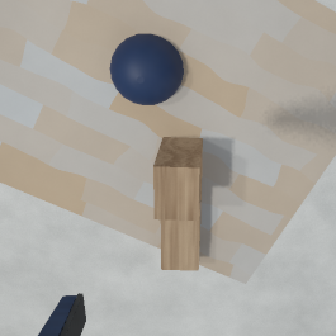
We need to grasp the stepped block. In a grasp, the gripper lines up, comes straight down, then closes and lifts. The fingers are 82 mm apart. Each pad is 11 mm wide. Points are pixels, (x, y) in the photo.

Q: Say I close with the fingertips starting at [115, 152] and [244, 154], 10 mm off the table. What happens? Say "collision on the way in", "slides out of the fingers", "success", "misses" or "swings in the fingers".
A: success
